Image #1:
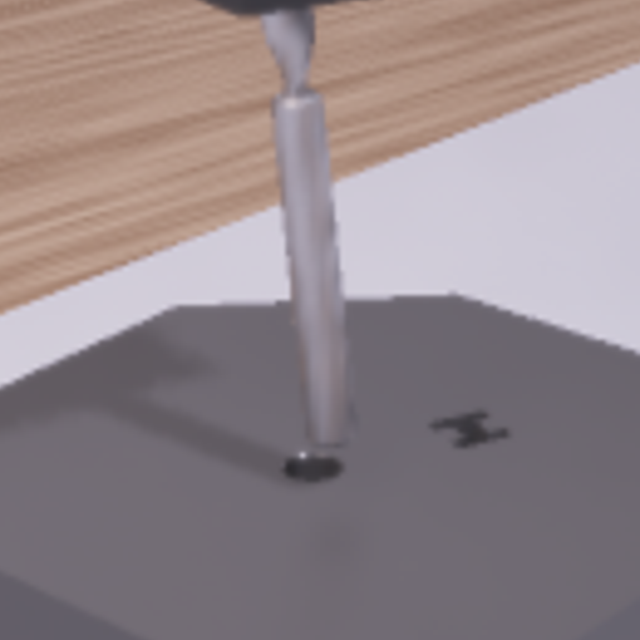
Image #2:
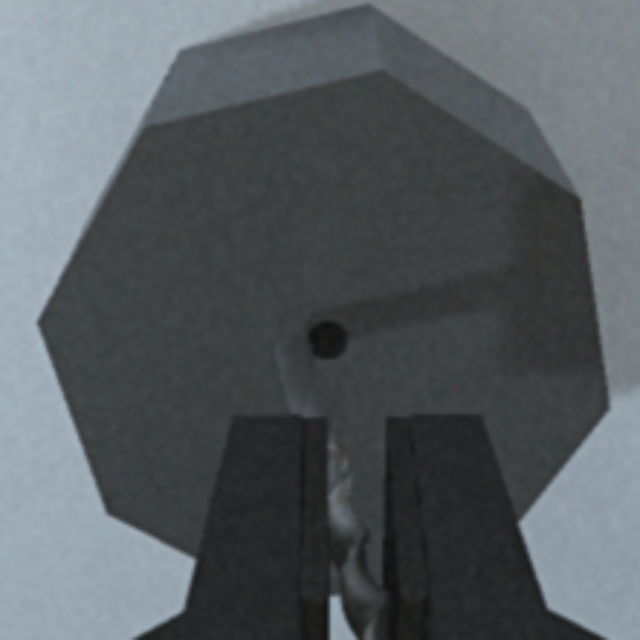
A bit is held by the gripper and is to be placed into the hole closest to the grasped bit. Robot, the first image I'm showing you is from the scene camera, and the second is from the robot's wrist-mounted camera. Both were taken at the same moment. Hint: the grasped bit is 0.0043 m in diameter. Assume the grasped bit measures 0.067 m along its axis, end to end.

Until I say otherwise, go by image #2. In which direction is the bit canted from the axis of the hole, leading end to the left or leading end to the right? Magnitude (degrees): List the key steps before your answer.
Leading end at (293, 349)
50 mm back along its center line: (357, 570)
If it were straight, that would be at (283, 575)
The difference has a component of 74.1 px to the right
At about 11.6 px/mm, that's 74.1 / 11.6 = 6.4 mm
Its tail end leans asin(6.4 / 50) = 7° that way, so its leading end points to the left
=> left, 7°
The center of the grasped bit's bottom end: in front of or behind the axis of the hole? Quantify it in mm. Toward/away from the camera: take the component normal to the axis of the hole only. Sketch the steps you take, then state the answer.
Image #2: leading end at (293, 349), hole at (327, 341)
Image #1: leading end at (332, 440), hole at (313, 467)
Let g be the gap along the axis, d the offset away from image #2's camera, and s the offset to the right in image #2
s ≈ -4.2 mm
In image #2 it looks 0.9 mm out along the axis: 0.38 g + 0.92 d + 0.03 s = 0.9
In image #1 it looks 2.2 mm out along the axis: 0.89 g + 0.26 d + 0.38 s = 2.2
Solving: g = 4.5 mm, d = -0.7 mm
=> in front, 0.7 mm
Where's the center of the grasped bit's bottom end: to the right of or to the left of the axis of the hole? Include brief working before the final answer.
Leading end at (293, 349), hole at (327, 341)
Gap along the axis ≈ 4.5 mm
Pushed straight in, it lands at (293, 334)
Its miss has a component of 34.2 px to the left
Scale that way ≈ 8.21 px/mm
Offset = 34.2 / 8.21 = 4.2 mm
=> left
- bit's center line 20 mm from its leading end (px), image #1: (308, 212)
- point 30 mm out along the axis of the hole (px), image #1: (304, 139)
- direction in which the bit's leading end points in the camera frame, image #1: [0.12, 0.97, 0.23]
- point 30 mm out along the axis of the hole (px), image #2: (329, 453)
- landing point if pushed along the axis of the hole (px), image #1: (333, 488)
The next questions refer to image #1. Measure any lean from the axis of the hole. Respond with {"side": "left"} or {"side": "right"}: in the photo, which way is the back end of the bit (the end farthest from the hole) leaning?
{"side": "left"}
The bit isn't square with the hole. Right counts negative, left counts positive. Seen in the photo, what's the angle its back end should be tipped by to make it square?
-4°
